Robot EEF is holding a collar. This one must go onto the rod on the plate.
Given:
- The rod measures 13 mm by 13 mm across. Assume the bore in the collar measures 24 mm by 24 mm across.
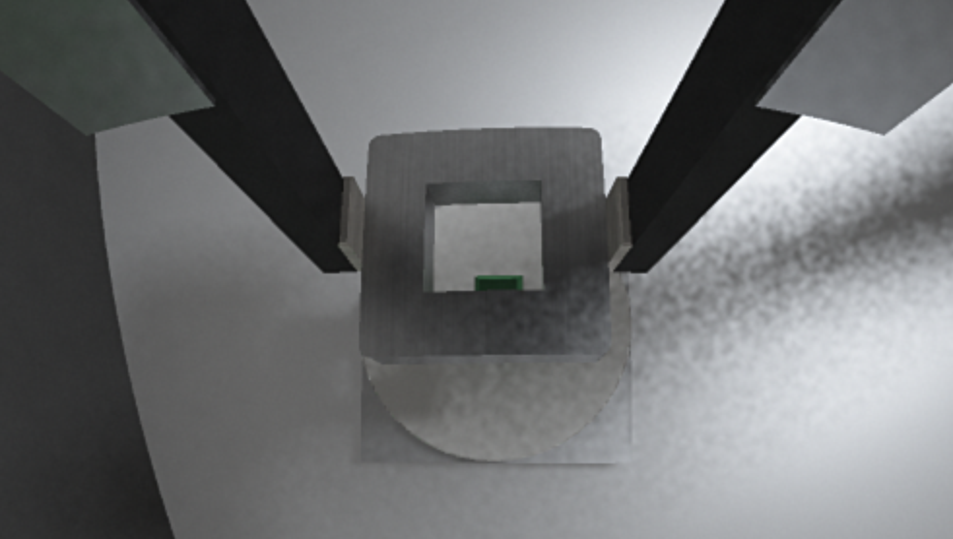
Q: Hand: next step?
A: It's lined up and straight, so push it straight on.
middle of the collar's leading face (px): (487, 252)
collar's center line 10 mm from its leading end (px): (484, 237)
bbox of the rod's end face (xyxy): [479, 278, 517, 316]
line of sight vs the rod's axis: 14 deg
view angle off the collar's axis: 19 deg

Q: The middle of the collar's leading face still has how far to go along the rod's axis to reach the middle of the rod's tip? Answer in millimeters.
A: Hard to tell when looking along the axis: probably 21 to 38 mm. A look from the side would settle it.
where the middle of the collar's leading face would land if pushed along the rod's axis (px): (494, 283)
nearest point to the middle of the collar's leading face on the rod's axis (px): (492, 268)
